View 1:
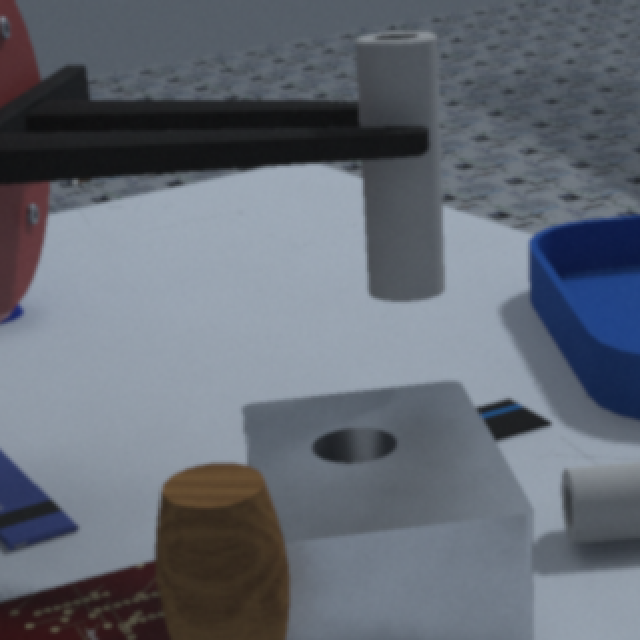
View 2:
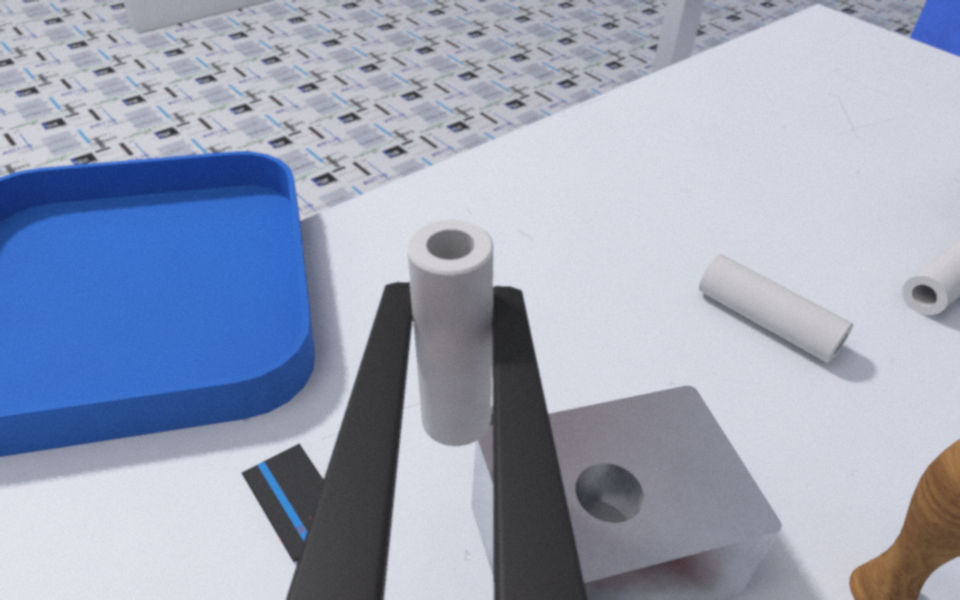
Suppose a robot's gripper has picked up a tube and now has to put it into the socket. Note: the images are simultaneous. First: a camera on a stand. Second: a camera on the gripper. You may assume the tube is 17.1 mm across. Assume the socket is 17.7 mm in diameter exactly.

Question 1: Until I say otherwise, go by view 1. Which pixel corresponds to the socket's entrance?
(354, 445)
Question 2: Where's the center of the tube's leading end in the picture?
(407, 290)
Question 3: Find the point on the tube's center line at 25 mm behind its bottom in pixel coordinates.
(402, 179)
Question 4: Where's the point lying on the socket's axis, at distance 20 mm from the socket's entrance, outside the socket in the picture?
(348, 354)
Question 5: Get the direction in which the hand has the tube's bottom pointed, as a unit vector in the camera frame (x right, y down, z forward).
[0.06, 0.92, 0.39]
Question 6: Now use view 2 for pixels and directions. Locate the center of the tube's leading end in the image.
(456, 417)
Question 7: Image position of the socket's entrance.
(609, 492)
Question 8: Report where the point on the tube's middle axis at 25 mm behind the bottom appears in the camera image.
(453, 348)
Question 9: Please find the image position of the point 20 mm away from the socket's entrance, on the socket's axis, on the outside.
(623, 445)
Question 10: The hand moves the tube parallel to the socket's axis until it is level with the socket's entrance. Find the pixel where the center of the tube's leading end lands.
(454, 463)
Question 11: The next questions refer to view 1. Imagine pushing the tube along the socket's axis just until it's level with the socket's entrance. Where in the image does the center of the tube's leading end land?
(411, 371)
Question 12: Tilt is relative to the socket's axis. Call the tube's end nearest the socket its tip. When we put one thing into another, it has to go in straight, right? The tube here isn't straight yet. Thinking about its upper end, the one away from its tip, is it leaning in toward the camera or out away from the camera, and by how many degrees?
Out away from the camera, 3 degrees.
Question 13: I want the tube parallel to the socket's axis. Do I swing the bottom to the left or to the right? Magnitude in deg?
0°
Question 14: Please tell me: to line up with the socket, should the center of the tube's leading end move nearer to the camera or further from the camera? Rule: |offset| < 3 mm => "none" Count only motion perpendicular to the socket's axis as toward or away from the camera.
nearer
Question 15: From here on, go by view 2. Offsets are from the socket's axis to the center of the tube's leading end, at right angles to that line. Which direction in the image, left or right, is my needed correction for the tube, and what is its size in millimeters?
Right, 40.9 mm
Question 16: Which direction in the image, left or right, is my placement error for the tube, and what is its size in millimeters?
Left, 40.9 mm
